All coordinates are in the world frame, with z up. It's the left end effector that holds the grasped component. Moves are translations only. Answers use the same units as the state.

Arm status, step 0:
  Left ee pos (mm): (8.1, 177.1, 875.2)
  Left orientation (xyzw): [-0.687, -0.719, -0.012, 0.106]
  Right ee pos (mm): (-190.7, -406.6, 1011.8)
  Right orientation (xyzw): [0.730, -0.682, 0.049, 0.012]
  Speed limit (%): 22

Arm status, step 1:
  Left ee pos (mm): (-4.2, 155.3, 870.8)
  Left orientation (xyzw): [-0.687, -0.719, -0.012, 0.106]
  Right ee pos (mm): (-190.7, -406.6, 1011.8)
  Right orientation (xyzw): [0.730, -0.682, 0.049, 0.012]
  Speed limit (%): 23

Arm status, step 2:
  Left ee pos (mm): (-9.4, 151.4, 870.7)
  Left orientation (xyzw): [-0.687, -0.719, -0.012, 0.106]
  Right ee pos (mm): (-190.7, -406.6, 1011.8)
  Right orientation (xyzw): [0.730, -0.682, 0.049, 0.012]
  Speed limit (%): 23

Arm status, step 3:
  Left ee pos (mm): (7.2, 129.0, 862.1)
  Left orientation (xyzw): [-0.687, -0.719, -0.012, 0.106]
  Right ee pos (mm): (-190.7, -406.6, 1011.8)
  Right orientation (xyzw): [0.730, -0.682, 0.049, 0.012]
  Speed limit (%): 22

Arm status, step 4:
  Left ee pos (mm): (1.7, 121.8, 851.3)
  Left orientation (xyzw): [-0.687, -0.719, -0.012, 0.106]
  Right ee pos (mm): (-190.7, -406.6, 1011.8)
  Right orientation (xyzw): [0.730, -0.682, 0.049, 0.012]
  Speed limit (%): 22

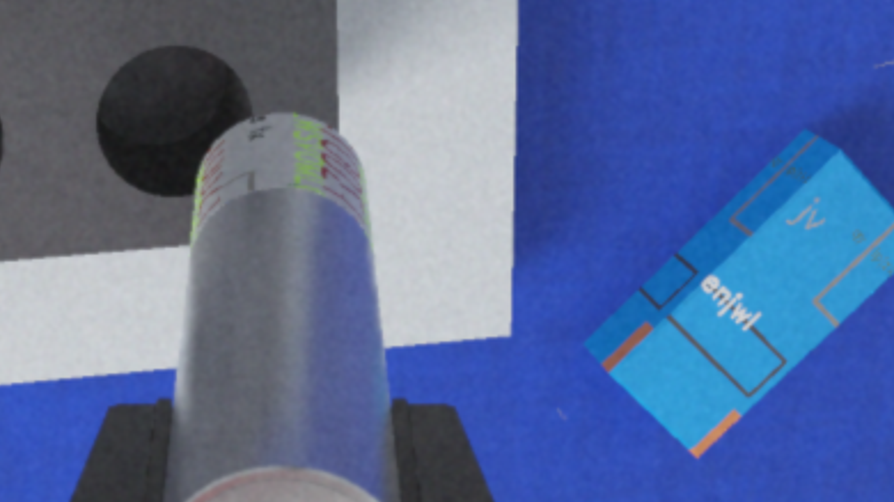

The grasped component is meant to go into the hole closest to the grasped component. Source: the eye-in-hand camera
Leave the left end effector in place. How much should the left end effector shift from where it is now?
(0.0, 0.0, 0.0)

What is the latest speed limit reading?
22%
